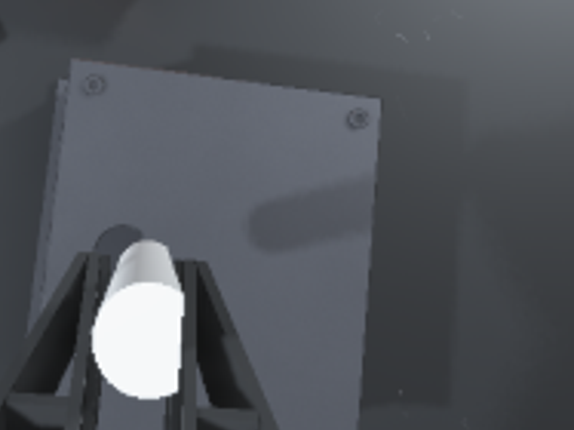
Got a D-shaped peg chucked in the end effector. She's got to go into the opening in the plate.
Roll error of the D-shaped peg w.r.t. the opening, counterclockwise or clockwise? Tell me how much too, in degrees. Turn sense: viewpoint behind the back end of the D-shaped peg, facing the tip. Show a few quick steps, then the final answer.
Across its tip, its midline runs from x=124, y=269 to x=171, y=273
Matched to the opening, that would run from x=124, y=268 to x=171, y=274
So it's rolled about 2° counterclockwise
=> 2° counterclockwise
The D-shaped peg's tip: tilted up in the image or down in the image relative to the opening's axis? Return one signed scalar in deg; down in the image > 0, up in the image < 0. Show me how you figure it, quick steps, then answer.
Tip at x=147, y=271
50 mm back along its center line: x=148, y=299
If it were straight, that would be at x=200, y=296
The difference has a component of 2.4 px down in the image
At about 7.68 px/mm, that's 2.4 / 7.68 = 0.3 mm
Its back end leans asin(0.3 / 50) = 0° that way
=> 0
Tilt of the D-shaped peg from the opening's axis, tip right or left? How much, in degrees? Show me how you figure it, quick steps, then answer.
Tip at x=147, y=271
50 mm back along its center line: x=148, y=299
If it were straight, that would be at x=200, y=296
The difference has a component of 51.7 px left
At about 7.37 px/mm, that's 51.7 / 7.37 = 7.0 mm
Its back end leans asin(7.0 / 50) = 8° that way, so its tip points right
=> 8° right
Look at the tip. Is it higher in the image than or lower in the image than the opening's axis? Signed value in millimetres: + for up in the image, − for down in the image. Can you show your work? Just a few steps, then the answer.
Tip at x=147, y=271, opening at x=122, y=255
Gap along the axis ≈ 38.2 mm
Pushed straight in, it lands at x=122, y=259
Its miss has a component of 4.6 px down in the image
Scale that way ≈ 4.78 px/mm
Offset = 4.6 / 4.78 = 1.0 mm
=> -1.0
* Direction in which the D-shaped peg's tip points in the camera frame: [0.02, 0.16, 0.99]
